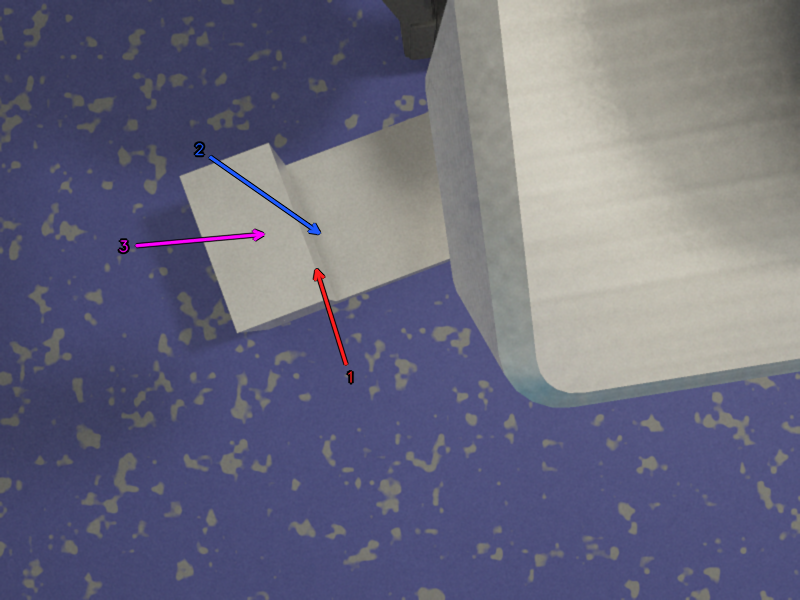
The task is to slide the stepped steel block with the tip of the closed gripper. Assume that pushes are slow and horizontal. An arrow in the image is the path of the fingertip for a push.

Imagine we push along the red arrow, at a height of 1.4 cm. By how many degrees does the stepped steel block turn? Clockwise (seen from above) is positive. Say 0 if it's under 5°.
16

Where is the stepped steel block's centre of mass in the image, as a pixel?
(324, 228)
